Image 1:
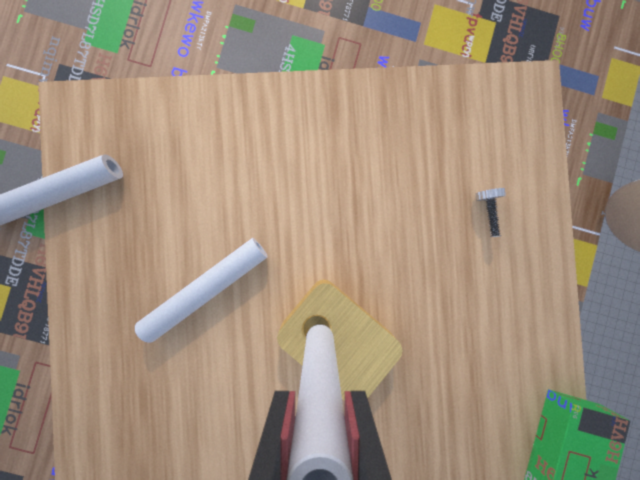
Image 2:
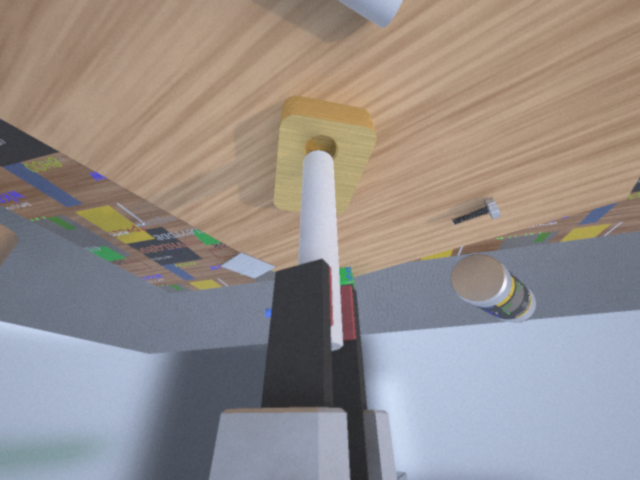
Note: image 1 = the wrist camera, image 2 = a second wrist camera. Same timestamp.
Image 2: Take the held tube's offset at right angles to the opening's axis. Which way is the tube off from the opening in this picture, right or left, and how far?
Left, 2 mm

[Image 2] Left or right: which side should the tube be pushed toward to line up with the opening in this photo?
right

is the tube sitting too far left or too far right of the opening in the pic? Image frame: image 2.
too far left

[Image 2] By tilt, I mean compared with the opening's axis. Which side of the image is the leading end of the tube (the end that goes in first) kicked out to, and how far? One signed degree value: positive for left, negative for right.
-2°

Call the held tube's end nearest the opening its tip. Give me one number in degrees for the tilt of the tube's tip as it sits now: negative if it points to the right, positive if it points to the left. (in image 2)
-2°

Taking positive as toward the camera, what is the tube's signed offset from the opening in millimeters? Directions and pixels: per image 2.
-3 mm

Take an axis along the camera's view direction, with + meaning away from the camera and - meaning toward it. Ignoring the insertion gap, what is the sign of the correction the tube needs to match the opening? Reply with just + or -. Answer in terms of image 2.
-
